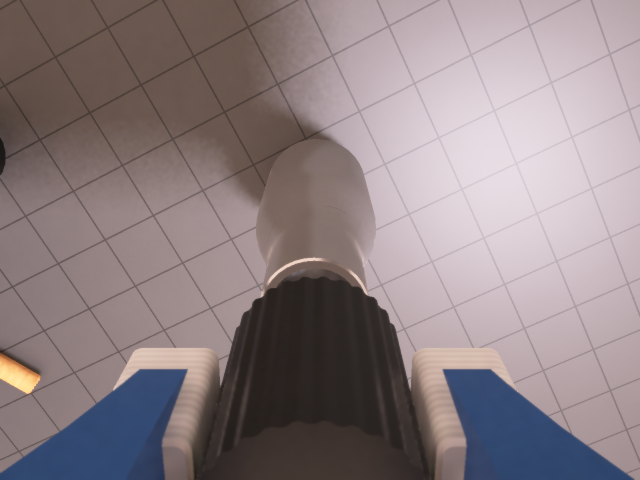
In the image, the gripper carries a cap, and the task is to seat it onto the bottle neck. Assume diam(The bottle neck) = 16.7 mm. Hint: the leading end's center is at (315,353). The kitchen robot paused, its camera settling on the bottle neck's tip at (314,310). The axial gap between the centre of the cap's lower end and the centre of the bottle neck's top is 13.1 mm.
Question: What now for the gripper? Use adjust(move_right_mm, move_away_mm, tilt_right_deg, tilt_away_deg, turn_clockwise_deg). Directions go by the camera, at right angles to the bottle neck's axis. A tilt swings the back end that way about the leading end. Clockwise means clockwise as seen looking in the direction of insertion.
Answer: adjust(-0.3, 0.0, 0, 0, 0)
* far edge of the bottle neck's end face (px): (313,359)
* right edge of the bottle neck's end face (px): (369,311)
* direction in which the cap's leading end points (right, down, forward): [0.00, -0.33, 0.94]
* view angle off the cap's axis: 29°
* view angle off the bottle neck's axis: 26°
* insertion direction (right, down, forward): [0.00, -0.33, 0.94]
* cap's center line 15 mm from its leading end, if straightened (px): (315,420)
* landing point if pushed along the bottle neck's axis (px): (316,310)
